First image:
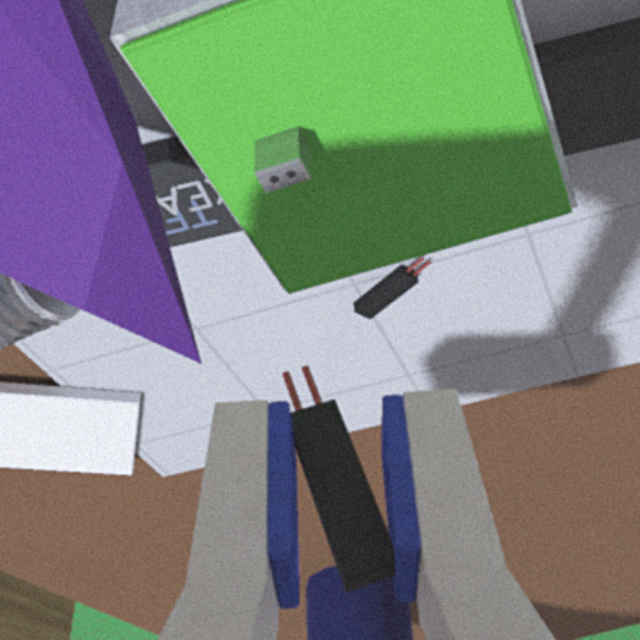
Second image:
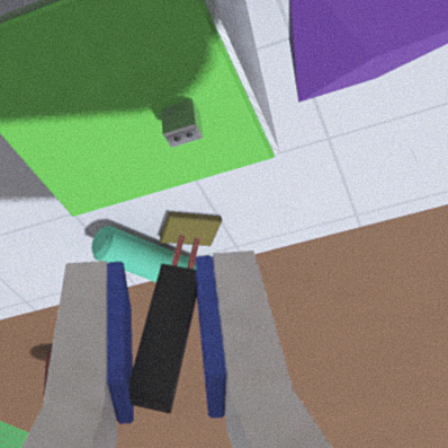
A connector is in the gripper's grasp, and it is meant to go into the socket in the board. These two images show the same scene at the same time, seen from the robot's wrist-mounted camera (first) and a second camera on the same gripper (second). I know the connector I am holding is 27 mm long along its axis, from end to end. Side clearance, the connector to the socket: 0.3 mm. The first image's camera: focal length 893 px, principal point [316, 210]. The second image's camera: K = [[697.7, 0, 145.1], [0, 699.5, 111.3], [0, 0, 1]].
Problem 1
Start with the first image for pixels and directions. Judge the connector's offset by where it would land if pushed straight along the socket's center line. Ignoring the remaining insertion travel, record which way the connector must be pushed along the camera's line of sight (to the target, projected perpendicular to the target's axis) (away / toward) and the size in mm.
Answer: Toward, 6.8 mm
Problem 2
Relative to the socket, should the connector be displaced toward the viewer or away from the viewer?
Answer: Toward the viewer
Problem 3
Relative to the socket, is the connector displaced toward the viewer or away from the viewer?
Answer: Away from the viewer
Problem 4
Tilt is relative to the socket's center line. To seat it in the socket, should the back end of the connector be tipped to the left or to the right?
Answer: left
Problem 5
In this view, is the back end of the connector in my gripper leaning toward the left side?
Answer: No
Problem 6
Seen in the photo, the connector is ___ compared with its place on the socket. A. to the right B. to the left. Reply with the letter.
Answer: A
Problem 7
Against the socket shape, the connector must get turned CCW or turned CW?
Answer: CCW
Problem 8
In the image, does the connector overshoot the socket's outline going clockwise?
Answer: Yes.
